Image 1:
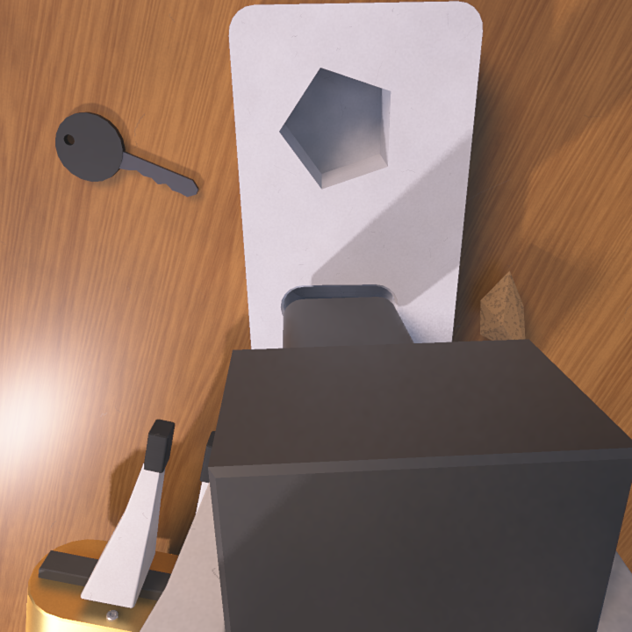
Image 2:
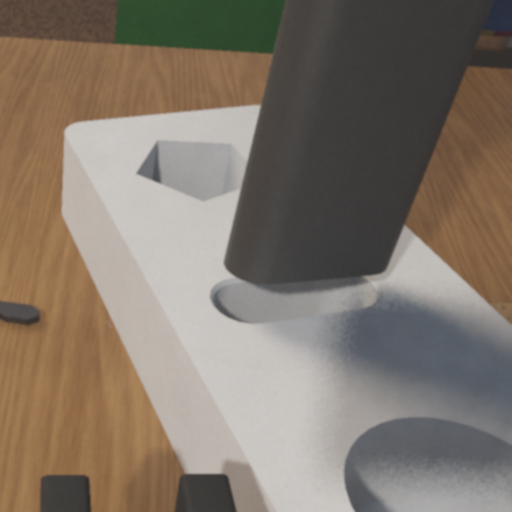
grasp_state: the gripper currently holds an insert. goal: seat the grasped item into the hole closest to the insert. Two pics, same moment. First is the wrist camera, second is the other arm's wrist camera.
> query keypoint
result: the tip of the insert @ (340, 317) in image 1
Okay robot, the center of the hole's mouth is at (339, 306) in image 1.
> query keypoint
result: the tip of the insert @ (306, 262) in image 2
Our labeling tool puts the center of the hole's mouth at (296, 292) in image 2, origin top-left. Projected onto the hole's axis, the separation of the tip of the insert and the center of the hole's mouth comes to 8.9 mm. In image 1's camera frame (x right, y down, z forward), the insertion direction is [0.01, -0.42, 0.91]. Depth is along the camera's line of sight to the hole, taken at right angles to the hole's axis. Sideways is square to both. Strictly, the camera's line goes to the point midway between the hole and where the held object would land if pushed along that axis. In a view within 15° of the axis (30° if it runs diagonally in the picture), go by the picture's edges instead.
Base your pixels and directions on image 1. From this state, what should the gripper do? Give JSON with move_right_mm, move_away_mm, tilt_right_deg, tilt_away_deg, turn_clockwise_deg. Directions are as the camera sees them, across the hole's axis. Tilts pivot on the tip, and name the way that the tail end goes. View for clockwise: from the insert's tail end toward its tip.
{"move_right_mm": 0.0, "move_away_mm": -0.1, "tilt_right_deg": -4, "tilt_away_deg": 3, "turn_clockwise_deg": 0}
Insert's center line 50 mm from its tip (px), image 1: (357, 383)
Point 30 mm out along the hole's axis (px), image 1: (342, 344)
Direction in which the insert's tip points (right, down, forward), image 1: [-0.05, -0.36, 0.93]
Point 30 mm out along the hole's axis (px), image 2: (330, 182)
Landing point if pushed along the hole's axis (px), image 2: (297, 292)
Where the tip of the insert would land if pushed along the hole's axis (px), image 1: (339, 307)
